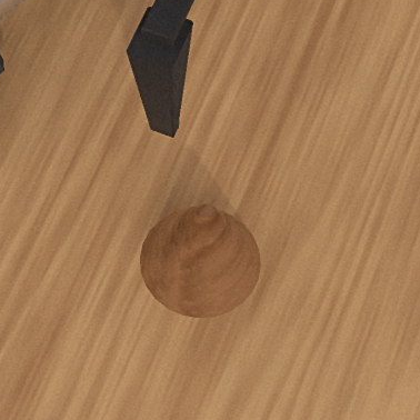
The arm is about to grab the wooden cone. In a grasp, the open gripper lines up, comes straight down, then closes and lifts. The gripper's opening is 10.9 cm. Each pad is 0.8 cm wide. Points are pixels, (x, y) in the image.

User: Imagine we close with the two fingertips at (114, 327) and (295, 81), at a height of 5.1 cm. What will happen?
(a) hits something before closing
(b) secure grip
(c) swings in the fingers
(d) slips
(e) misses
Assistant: e
